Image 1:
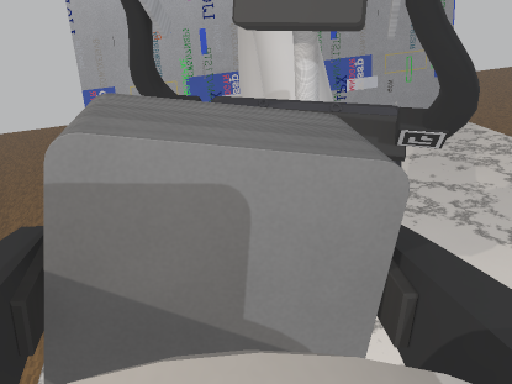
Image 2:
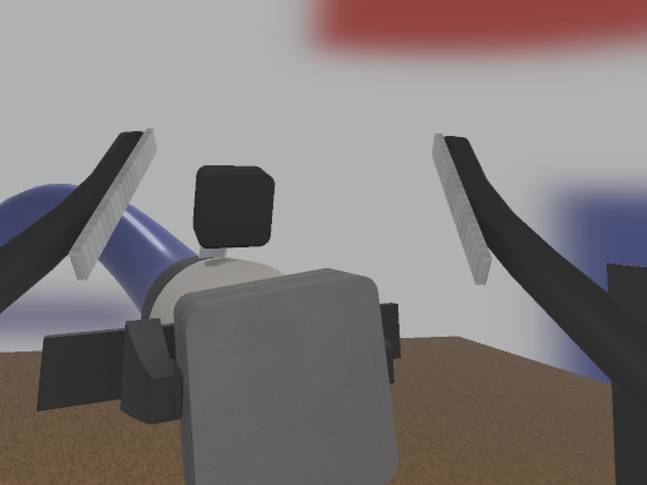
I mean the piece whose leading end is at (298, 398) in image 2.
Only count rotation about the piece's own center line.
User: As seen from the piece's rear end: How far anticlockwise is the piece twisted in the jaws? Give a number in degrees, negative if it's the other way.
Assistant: -6

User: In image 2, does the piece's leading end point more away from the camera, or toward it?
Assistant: toward

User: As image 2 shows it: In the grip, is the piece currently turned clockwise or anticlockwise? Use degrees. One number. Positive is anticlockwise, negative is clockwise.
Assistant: 6

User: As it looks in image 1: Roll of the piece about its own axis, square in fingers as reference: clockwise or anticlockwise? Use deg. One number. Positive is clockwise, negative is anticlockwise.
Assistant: 6
